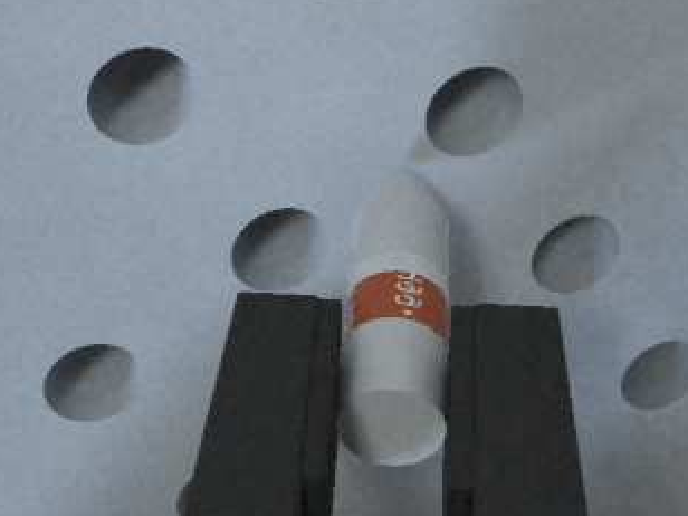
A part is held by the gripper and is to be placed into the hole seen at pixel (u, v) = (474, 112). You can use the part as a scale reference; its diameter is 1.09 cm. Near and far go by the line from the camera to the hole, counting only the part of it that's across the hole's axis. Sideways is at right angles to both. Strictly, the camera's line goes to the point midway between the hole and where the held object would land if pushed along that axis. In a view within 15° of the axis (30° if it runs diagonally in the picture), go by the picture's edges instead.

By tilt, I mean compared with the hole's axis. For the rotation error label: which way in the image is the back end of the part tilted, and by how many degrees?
Left, 20°

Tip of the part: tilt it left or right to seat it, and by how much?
Left by 20°

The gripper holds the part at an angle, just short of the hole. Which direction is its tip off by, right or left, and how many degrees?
Right, 20 degrees

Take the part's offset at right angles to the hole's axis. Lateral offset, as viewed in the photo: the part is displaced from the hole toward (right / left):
Left
